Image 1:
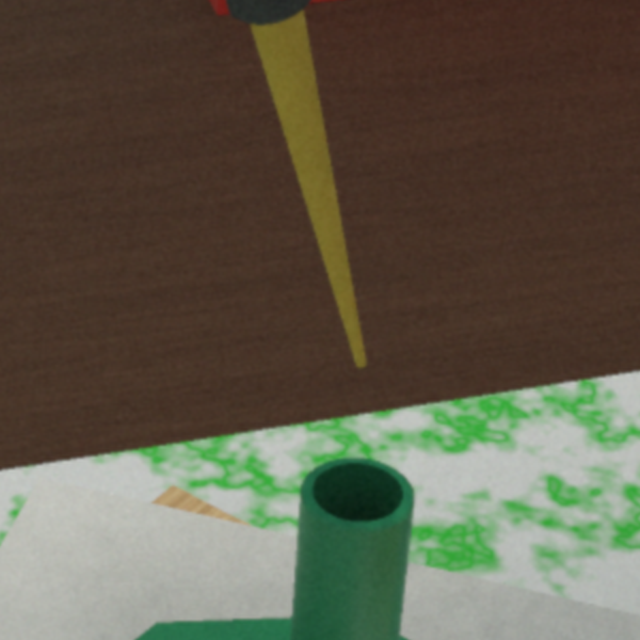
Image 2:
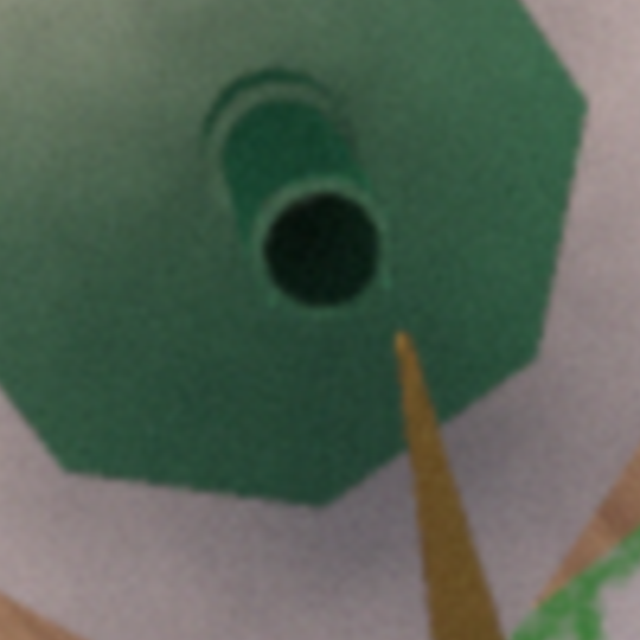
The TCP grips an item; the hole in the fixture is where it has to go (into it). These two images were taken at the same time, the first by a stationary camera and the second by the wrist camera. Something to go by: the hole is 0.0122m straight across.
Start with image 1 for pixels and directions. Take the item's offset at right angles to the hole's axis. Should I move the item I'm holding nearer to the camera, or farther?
I should move it farther.
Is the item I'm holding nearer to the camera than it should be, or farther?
It's nearer than it should be.
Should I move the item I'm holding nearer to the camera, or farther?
I should move it farther.
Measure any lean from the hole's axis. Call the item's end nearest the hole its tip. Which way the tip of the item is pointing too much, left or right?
It points too much to the right.
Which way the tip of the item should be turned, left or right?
It should be turned to the left.
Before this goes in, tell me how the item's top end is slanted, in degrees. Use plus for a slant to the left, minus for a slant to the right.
+14°
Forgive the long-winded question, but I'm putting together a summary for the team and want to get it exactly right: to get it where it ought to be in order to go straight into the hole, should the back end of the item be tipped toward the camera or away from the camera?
Away
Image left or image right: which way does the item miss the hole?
Image left
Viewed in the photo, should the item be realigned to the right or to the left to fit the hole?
Right
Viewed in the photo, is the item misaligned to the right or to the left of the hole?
Left
